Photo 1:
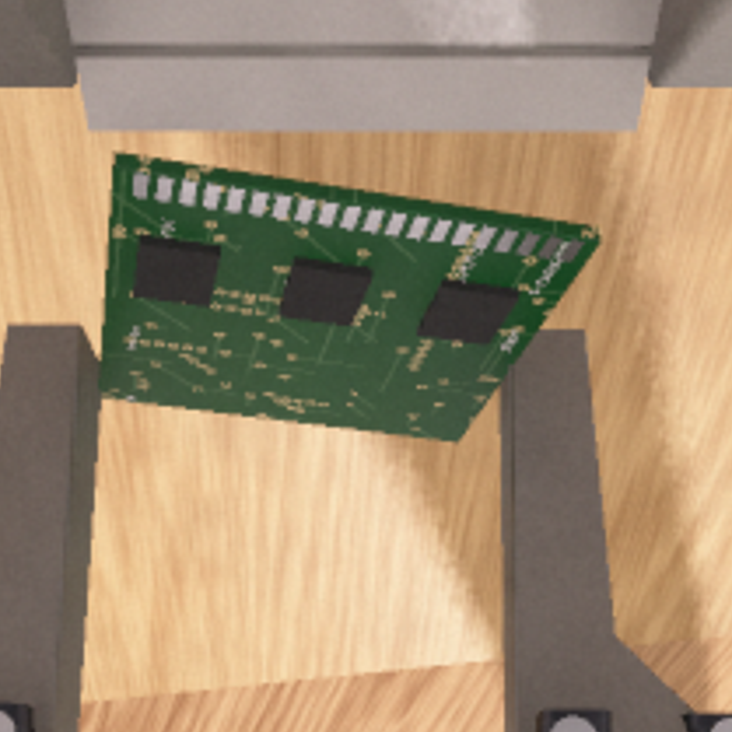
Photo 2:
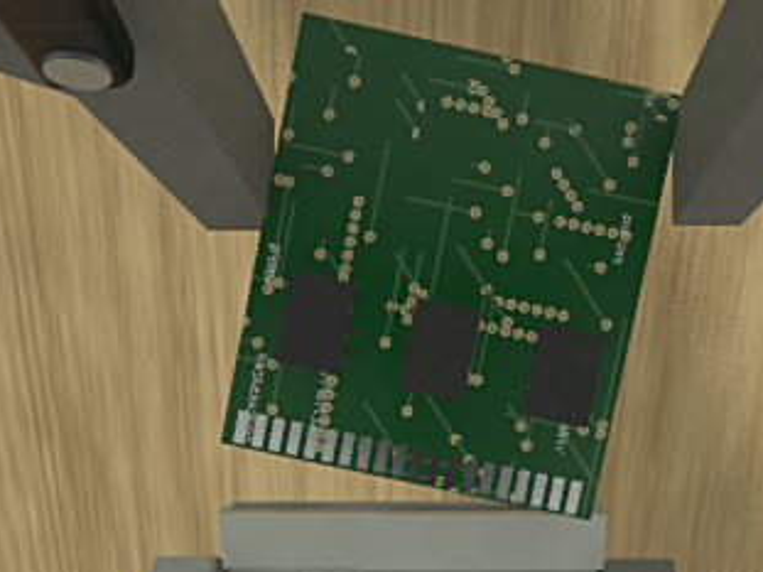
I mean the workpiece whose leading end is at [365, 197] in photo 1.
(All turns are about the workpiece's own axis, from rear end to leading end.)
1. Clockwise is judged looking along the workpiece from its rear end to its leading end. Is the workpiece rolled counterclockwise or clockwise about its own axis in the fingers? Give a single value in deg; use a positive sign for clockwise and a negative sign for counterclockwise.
-2
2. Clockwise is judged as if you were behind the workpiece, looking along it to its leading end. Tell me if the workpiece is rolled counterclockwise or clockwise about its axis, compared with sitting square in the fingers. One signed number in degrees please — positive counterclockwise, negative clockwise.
2
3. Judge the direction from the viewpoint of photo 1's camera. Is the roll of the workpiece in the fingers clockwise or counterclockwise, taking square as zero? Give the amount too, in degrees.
2° clockwise
